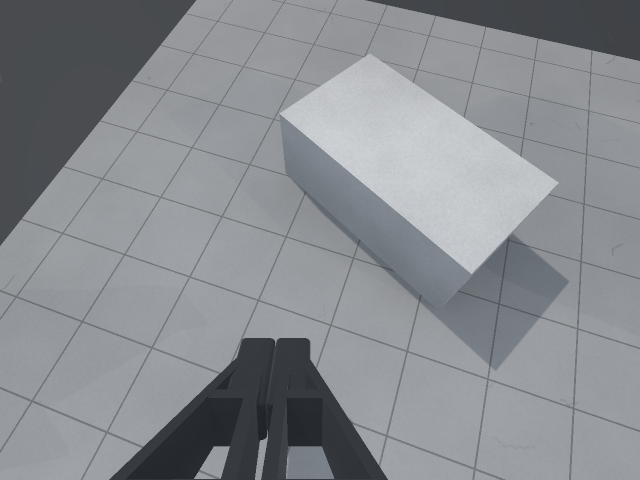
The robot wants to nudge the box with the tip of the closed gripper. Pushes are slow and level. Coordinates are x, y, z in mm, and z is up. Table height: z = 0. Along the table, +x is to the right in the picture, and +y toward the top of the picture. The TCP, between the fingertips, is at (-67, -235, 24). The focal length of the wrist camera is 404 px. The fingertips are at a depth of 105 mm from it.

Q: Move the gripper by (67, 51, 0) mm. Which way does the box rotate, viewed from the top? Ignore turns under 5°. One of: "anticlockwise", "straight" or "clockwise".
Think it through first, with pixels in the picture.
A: The push goes from (276, 354) to (493, 191).
In the picture, it goes mostly right.
The center of mass is at (402, 177). Projected to the push's height, it's at (407, 162).
The push's line passes below the center of mass.
Pushing right, below the center of mass, turns it counterclockwise.
Answer: anticlockwise
